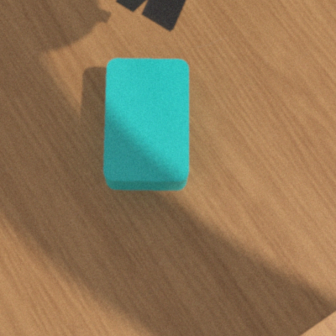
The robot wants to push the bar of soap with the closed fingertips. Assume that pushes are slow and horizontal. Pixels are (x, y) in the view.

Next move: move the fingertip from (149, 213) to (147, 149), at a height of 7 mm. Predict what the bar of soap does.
It slides along with almost no turn.
